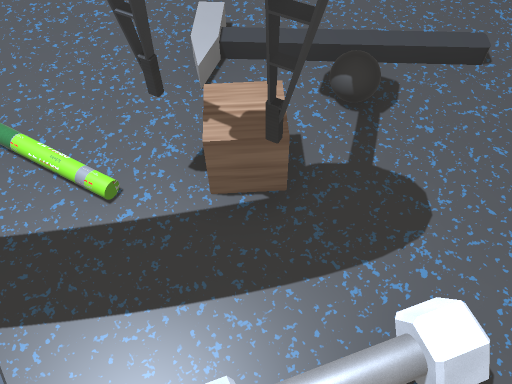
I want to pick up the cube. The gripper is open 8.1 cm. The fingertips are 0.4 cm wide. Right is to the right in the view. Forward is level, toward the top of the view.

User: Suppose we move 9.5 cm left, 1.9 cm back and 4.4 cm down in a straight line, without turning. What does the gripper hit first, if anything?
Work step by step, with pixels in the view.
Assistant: Path of the gripper's tip: (212, 114) to (82, 181)
Height above the table: 7.6 cm to 3.2 cm
Nothing is in the way.
Answer: Nothing
